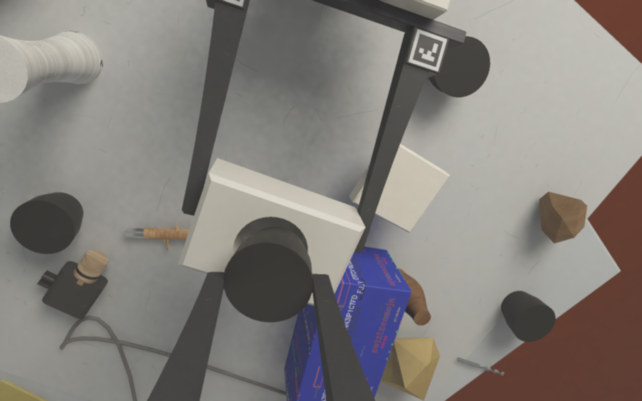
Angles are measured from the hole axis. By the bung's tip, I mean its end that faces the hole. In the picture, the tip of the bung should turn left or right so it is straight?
left
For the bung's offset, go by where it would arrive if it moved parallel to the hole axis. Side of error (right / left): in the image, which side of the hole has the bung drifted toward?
Right
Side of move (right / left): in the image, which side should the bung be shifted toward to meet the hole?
Left
